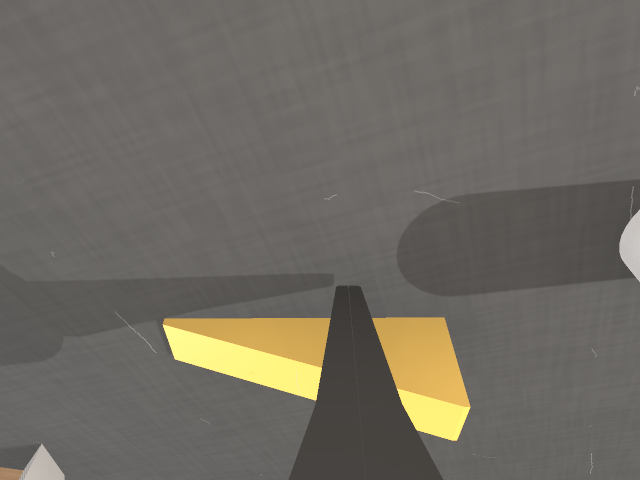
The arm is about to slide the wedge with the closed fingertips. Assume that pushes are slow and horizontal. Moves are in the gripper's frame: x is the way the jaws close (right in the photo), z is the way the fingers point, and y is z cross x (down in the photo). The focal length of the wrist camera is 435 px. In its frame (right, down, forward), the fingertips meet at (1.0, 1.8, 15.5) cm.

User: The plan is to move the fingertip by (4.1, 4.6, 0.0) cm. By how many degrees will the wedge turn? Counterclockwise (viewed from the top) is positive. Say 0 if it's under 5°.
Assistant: -24

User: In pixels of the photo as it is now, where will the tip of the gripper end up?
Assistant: (440, 367)
